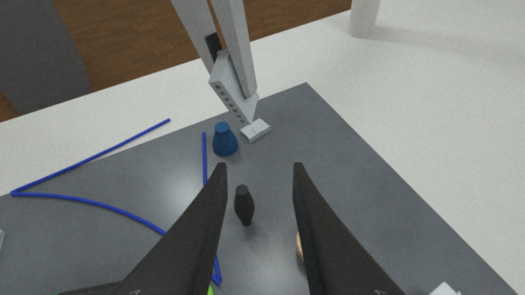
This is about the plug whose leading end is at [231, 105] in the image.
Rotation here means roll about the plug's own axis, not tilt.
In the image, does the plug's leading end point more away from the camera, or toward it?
Toward
